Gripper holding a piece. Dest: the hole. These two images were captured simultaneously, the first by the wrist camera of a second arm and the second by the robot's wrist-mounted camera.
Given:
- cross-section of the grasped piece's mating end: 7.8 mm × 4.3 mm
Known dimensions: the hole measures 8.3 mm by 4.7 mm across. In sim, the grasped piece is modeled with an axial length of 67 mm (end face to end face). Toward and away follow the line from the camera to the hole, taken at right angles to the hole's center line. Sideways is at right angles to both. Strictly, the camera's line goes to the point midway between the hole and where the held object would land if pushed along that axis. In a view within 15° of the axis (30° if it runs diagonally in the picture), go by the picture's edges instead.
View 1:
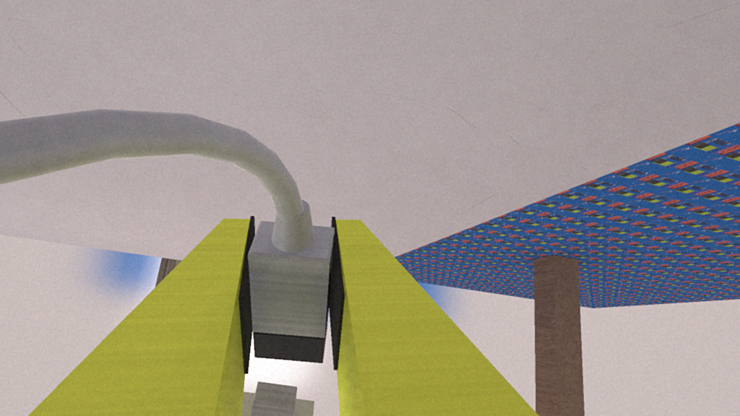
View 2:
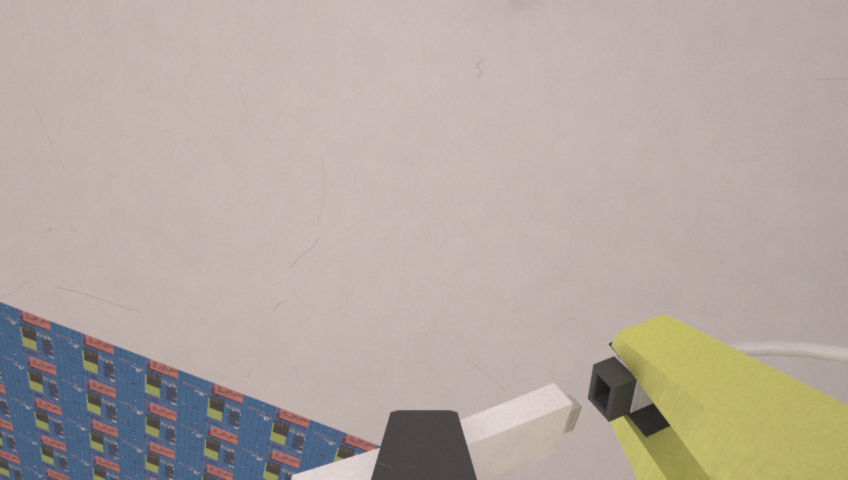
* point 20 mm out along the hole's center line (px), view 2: (531, 421)
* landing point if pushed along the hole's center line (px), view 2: (611, 395)
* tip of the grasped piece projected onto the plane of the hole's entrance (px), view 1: (275, 355)
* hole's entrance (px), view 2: (601, 393)
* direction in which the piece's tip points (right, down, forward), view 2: [0.86, -0.17, 0.47]
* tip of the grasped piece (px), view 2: (572, 411)
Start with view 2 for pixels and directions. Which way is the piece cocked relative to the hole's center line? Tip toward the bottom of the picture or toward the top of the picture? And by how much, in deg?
1° down
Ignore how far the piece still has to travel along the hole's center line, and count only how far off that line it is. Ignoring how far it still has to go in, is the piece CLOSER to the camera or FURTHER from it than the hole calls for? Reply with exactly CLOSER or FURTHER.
CLOSER
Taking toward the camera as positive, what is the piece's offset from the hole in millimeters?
4 mm
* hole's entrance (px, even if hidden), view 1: (292, 341)
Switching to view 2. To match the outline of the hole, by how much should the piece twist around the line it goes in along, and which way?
Anticlockwise, 3°.
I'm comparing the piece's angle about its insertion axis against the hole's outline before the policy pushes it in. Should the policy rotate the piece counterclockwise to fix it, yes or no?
Yes.
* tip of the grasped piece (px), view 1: (276, 392)
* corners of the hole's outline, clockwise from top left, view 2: (597, 374), (609, 387), (605, 411), (593, 398)
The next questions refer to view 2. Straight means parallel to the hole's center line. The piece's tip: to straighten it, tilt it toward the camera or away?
Toward, by 10°.
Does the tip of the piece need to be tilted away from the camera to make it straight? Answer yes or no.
no
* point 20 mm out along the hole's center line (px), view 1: (292, 404)
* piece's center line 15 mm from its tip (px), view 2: (521, 431)
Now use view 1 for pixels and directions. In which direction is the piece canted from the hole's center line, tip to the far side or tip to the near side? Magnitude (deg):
3° to the far side
